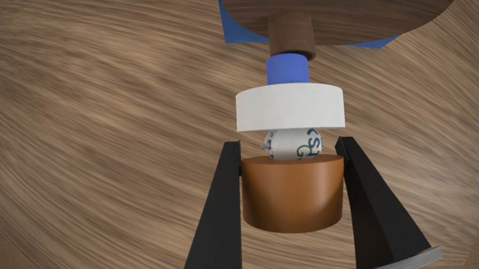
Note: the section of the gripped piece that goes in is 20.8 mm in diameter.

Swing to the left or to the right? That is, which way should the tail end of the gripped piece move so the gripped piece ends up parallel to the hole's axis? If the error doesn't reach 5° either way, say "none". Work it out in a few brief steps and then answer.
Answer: Tip at x=286, y=60
50 mm back along its center line: x=292, y=161
If it were straight, that would be at x=292, y=161
The difference has a component of 0.3 px to the right
At about 2.07 px/mm, that's 0.3 / 2.07 = 0.1 mm
Its tail end leans asin(0.1 / 50) = 0° that way
So: none

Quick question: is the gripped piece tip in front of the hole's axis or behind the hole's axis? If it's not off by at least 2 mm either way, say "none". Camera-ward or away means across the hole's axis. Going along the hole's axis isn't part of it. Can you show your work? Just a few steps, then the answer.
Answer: Tip at x=286, y=60, hole at x=293, y=57
Gap along the axis ≈ 4.8 mm
Pushed straight in, it lands at x=285, y=51
Its miss has a component of 6.6 px toward the viewer
Scale that way ≈ 0.64 px/mm
Offset = 6.6 / 0.64 = 10.3 mm
So: in front

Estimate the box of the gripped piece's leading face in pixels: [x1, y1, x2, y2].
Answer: [267, 53, 306, 66]

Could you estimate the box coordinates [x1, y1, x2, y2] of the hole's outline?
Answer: [274, 50, 312, 63]

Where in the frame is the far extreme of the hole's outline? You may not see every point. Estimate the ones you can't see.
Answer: x=293, y=63

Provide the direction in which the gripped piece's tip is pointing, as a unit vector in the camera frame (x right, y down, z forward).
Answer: [-0.04, -1.00, 0.02]

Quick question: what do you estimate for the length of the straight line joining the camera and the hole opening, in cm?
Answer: 12.9 cm

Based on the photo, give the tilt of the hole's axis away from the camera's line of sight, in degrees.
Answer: 71°

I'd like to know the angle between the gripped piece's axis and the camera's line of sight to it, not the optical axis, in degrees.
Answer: 71°
